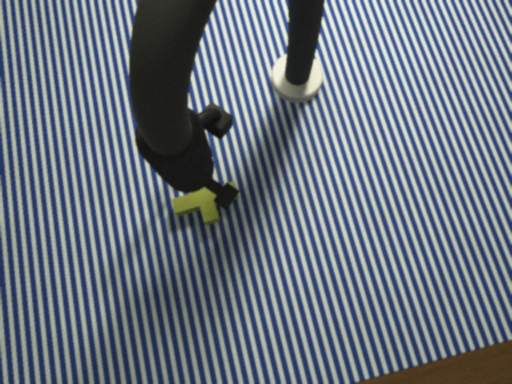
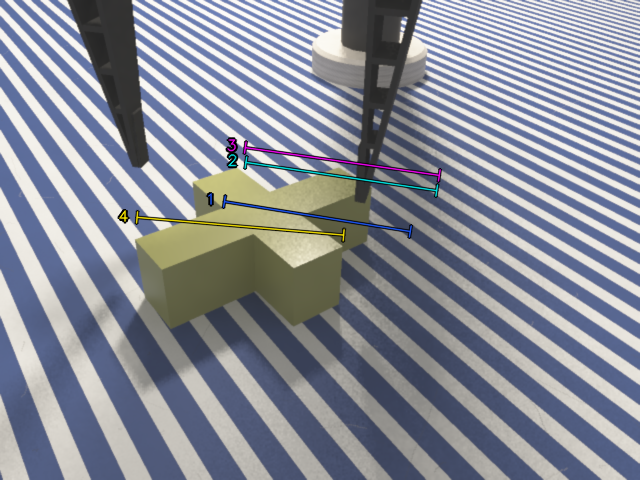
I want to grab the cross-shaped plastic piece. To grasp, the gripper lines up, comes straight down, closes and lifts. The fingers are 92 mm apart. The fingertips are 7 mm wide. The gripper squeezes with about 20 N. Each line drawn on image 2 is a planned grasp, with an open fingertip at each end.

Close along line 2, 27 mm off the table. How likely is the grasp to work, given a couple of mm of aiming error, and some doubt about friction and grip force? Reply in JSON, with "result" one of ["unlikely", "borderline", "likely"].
{"result": "unlikely"}
